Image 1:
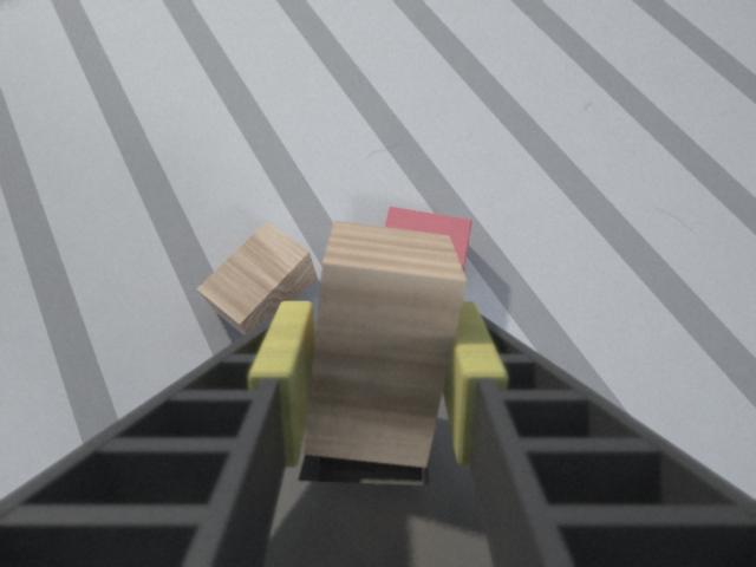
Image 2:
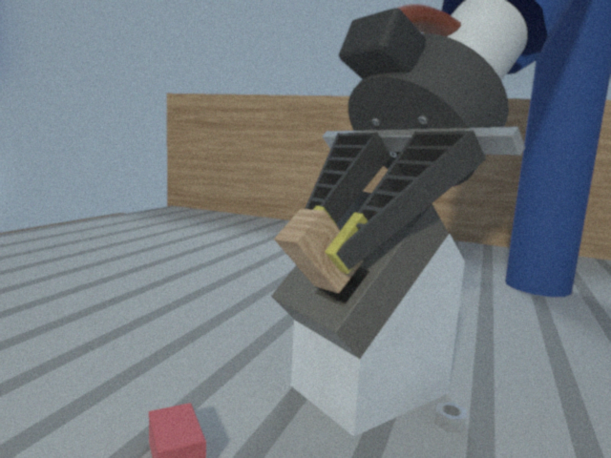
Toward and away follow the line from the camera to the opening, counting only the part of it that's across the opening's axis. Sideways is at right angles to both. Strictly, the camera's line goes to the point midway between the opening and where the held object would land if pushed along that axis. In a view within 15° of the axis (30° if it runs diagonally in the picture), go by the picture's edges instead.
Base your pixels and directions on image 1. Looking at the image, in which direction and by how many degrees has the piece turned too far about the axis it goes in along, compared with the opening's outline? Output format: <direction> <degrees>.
counterclockwise 2.6

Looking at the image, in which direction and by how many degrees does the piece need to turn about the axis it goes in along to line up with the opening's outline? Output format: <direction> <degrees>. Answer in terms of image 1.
clockwise 2.6

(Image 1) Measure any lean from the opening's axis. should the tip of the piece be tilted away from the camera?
no

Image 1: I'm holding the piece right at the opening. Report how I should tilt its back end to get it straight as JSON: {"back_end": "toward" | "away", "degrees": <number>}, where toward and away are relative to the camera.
{"back_end": "away", "degrees": 3.0}

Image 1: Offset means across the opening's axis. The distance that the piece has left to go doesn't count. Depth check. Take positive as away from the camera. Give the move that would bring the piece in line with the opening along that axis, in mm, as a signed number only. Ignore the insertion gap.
+2

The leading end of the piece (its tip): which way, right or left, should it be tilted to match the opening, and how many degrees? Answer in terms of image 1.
Right, 7.6°
